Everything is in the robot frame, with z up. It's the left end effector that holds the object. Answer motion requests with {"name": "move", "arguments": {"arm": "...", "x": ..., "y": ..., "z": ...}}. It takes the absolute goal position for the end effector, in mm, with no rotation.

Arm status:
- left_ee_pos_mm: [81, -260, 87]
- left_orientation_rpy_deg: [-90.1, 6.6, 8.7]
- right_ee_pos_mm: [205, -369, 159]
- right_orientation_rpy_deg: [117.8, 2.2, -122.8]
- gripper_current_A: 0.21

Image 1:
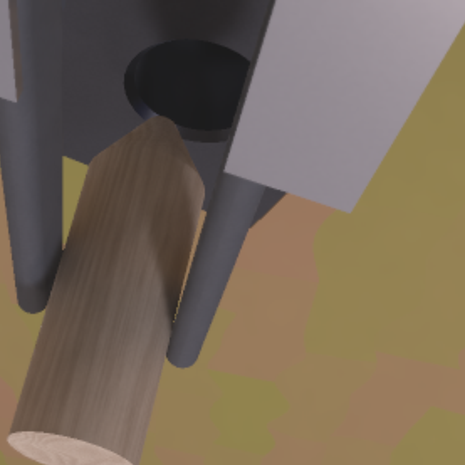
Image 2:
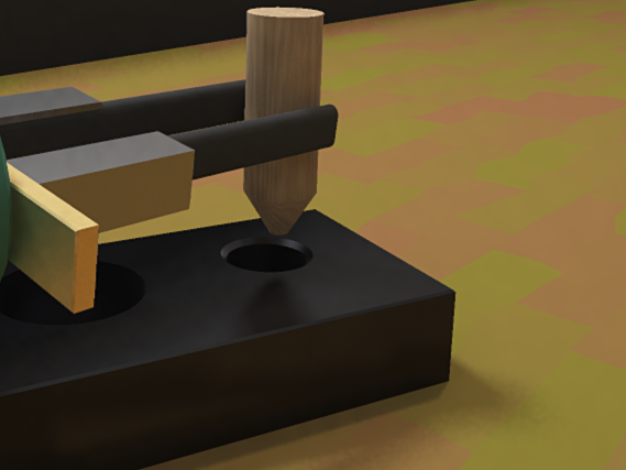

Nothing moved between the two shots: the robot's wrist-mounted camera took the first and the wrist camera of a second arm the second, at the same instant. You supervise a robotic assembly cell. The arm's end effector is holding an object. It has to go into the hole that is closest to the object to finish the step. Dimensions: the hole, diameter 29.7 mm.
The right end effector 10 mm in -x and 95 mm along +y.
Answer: {"name": "move", "arguments": {"arm": "right", "x": 195, "y": -274, "z": 159}}
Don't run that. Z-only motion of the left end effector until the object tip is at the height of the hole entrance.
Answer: {"name": "move", "arguments": {"arm": "left", "x": 81, "y": -260, "z": 77}}
